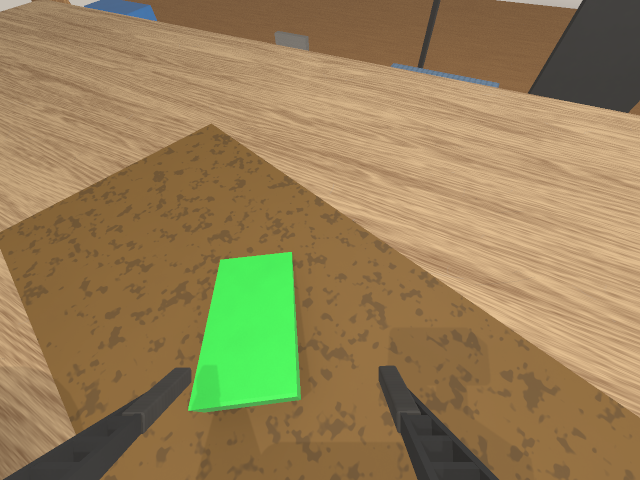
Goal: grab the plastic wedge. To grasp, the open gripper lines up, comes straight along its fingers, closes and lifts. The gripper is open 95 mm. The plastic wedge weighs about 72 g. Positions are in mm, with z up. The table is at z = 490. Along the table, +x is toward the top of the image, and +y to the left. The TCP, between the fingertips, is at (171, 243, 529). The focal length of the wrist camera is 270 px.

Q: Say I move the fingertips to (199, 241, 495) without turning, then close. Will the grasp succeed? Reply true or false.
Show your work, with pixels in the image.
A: Open fingertips: (227, 336) and (368, 334)
Their height above the table: 5 mm
Way in: a finger hits the plastic wedge at (214, 353).
Answer: false

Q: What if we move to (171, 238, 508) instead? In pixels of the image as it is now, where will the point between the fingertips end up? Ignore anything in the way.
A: (298, 379)

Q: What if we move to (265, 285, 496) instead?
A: (246, 252)

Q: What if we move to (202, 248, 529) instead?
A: (280, 314)

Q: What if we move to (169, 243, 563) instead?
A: (271, 363)

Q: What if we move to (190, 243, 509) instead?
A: (291, 344)

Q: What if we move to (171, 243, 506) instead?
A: (289, 380)
